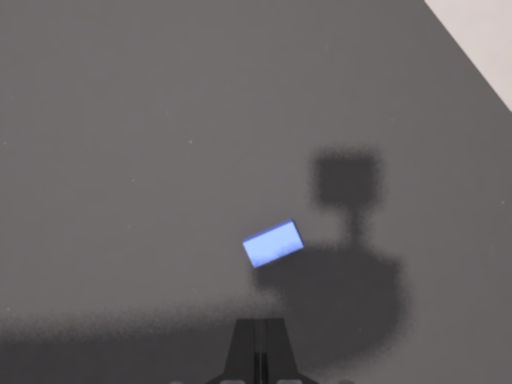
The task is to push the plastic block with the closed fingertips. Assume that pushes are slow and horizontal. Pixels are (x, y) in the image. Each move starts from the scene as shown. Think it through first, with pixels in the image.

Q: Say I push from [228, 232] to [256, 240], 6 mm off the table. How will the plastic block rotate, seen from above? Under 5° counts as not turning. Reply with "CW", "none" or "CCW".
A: Center of mass: [272, 243]
Looking along the push, its line passes 2 mm right of the center of mass.
The fingertip meets that side 49° from head-on, so it slides along it, and the force ends up right of the center of mass.
That turns it counterclockwise.
Answer: CCW

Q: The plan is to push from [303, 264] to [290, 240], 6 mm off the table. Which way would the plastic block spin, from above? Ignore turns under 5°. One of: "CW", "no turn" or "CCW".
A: Center of mass: [272, 243]
Looking along the push, its line passes 15 mm right of the center of mass.
Pushing on the right turns it counterclockwise.
Answer: CCW

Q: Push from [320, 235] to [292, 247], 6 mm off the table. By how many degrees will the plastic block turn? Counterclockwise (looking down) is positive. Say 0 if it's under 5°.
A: Center of mass: [272, 243]
Looking along the push, its line passes 11 mm left of the center of mass.
Pushing on the left turns it clockwise.
Answer: -23

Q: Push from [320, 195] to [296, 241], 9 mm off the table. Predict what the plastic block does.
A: Center of mass: [272, 243]
Looking along the push, its line passes 17 mm left of the center of mass.
Pushing on the left turns it clockwise.
Answer: It slides, and turns clockwise by about 25° (seen from above).

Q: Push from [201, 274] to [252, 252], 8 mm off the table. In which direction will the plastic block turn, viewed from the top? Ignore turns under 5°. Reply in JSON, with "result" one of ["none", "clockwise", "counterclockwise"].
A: Center of mass: [272, 243]
The line of the push goes through the center of mass.
That leaves almost no lever to turn it.
Answer: {"result": "none"}
